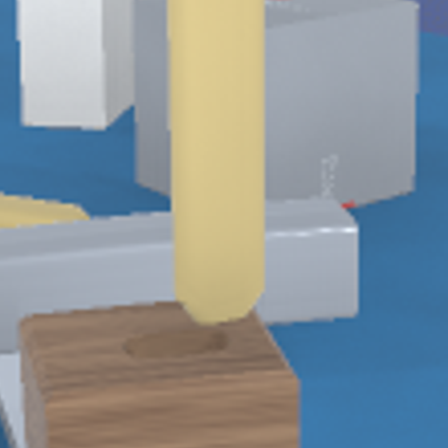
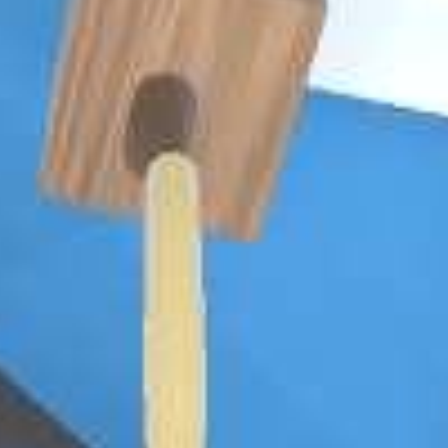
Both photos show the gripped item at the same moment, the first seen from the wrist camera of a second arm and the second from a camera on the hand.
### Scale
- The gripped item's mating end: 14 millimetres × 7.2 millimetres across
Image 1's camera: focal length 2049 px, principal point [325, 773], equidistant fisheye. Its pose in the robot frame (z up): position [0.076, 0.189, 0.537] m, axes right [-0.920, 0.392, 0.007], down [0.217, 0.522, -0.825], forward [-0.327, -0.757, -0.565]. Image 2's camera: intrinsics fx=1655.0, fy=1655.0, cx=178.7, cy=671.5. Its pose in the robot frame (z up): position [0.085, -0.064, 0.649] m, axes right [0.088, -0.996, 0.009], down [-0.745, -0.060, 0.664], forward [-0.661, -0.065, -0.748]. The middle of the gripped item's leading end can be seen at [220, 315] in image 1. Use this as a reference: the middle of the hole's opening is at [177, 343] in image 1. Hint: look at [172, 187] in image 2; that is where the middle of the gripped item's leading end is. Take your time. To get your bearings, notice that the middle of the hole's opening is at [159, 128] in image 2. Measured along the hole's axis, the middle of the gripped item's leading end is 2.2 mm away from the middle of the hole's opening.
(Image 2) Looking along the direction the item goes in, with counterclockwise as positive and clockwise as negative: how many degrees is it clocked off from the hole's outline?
14°
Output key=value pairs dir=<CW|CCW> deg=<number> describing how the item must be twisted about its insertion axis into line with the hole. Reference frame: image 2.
dir=CW deg=14
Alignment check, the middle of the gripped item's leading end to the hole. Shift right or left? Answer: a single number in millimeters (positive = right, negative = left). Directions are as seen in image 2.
-1.8
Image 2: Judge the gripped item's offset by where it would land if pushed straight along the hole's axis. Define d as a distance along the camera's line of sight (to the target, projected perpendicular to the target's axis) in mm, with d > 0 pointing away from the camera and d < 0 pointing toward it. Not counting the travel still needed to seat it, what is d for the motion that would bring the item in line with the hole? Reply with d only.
-7.8
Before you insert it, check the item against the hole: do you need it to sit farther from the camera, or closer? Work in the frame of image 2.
Closer
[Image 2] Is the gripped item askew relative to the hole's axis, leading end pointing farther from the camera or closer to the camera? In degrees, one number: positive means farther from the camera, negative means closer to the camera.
0
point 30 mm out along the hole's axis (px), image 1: [172, 145]
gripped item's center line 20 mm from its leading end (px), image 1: [218, 186]
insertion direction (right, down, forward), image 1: [-0.01, 0.82, 0.57]
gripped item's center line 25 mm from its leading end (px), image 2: [173, 271]
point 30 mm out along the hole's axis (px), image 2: [159, 226]
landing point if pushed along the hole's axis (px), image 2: [172, 180]
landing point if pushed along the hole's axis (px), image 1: [220, 329]
